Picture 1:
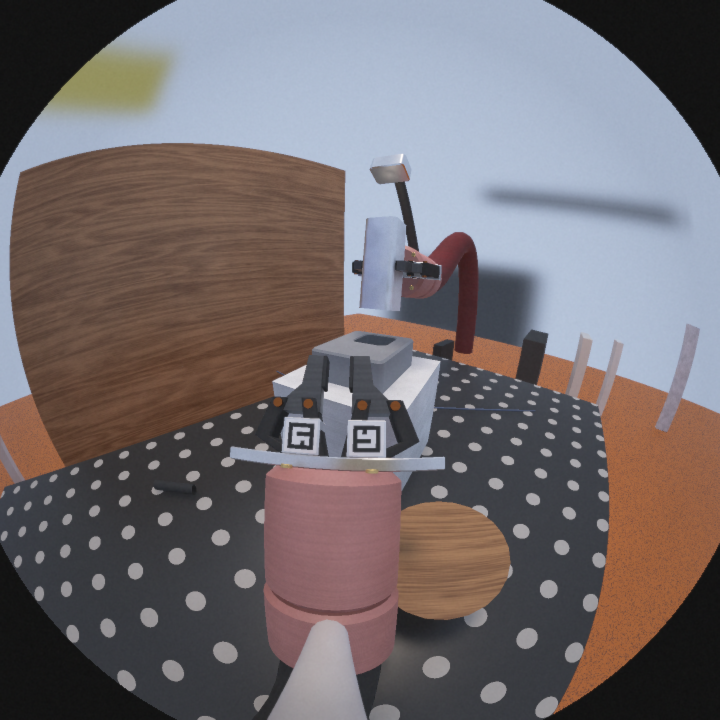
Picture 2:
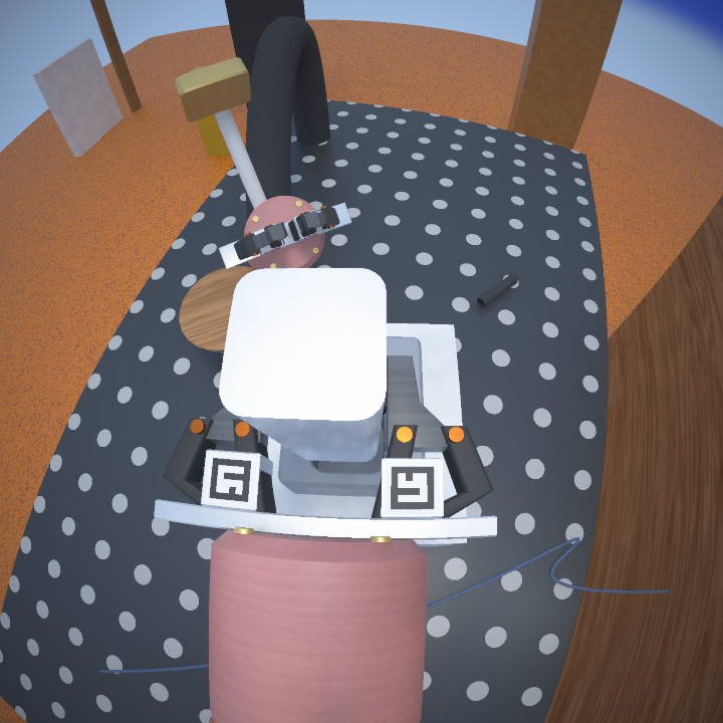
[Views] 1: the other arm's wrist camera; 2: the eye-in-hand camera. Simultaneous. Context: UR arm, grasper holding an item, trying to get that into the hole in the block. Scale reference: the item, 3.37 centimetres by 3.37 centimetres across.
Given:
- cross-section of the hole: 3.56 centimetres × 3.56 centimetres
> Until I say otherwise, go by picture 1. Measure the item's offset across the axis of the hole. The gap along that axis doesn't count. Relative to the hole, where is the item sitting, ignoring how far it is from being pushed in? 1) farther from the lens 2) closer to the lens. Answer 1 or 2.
1

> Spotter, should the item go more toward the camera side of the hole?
Yes

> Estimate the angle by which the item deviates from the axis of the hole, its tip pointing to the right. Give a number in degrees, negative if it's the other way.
-3

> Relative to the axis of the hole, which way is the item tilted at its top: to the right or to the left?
Right

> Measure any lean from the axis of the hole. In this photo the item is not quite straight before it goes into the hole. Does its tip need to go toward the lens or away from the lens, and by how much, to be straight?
Away from the lens, 7°

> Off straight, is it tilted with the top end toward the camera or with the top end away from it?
Top away

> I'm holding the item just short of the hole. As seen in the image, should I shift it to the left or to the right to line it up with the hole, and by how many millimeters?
To the left, 3.7 mm

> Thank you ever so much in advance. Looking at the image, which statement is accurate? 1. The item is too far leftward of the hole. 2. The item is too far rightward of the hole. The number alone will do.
2
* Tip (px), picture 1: (379, 309)
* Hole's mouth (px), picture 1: (375, 339)
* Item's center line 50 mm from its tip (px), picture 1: (383, 259)
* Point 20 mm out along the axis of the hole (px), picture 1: (375, 320)
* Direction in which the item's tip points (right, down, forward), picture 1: [-0.08, 0.97, 0.22]
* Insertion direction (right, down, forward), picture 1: [-0.01, 0.94, 0.34]
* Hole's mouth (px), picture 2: (348, 436)
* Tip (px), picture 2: (337, 421)
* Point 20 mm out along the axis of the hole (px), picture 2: (346, 424)
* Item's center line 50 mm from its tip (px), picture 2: (324, 389)
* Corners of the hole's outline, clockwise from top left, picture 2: (315, 402), (385, 404), (384, 473), (310, 470)
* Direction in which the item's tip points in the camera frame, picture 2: [0.02, 0.33, 0.94]
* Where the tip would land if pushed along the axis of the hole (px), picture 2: (342, 441)
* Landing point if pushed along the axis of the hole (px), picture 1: (379, 339)

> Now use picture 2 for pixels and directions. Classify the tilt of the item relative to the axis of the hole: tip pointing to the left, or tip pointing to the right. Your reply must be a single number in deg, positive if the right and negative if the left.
2
